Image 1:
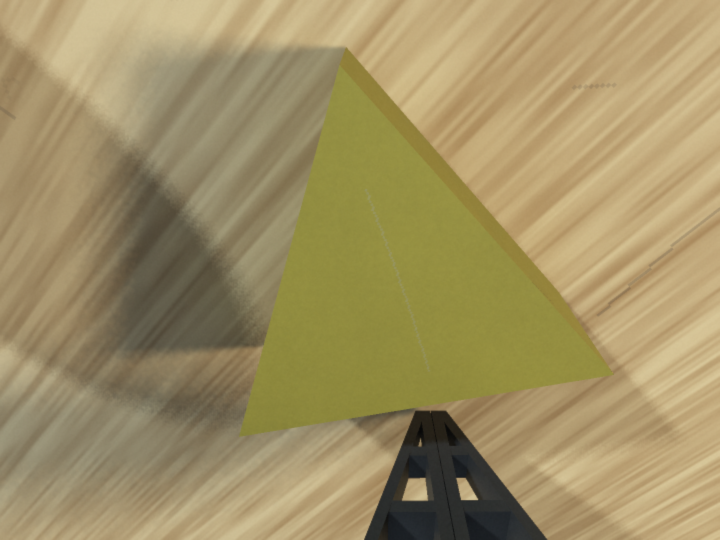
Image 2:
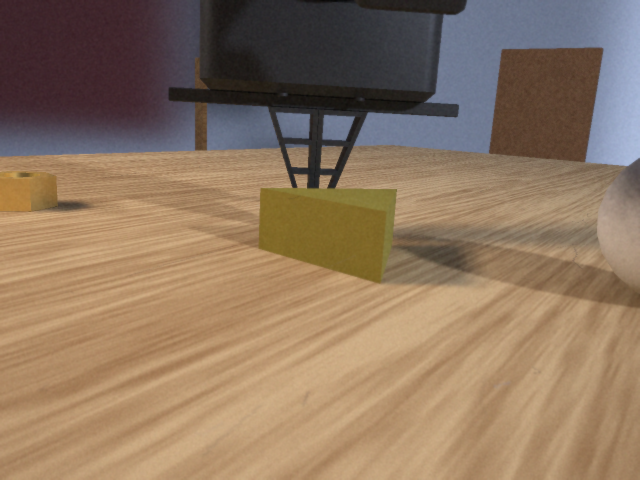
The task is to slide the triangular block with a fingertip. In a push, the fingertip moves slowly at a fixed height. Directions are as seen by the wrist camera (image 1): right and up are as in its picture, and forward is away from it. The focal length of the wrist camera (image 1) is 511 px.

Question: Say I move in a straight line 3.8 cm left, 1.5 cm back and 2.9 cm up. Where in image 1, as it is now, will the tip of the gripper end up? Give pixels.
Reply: (247, 293)

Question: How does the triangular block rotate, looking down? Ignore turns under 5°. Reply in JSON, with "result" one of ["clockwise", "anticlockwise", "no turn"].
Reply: {"result": "clockwise"}
